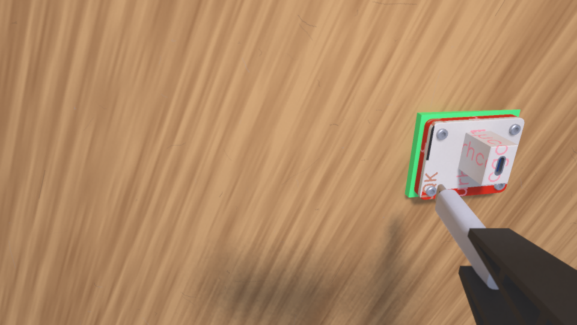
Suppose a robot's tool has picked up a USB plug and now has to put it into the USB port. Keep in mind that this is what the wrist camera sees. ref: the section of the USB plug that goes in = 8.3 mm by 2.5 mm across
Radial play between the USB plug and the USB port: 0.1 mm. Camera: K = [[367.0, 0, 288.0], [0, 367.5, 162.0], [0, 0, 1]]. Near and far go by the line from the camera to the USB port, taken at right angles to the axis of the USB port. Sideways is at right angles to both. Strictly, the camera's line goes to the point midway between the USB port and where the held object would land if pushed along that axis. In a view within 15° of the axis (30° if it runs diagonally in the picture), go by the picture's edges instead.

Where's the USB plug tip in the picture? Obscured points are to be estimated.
(439, 192)
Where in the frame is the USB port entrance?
(500, 165)
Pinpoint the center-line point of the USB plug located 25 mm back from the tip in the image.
(465, 228)
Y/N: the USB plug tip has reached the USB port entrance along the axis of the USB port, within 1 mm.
no
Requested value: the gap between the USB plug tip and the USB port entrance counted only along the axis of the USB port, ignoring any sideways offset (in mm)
14.4 mm
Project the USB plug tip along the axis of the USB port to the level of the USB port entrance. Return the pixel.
(421, 176)
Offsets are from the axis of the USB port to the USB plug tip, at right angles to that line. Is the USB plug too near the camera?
Yes
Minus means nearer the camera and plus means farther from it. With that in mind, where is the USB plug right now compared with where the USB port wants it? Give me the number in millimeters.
-29.8 mm
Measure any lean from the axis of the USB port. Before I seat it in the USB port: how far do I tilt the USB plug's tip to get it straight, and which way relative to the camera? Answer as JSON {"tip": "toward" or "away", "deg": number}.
{"tip": "toward", "deg": 8}
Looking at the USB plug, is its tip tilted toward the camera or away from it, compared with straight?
away
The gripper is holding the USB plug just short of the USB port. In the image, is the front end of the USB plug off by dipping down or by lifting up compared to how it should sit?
up
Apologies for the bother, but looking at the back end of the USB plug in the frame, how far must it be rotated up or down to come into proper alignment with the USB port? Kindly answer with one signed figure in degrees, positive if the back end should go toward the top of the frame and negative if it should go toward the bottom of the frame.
+6°
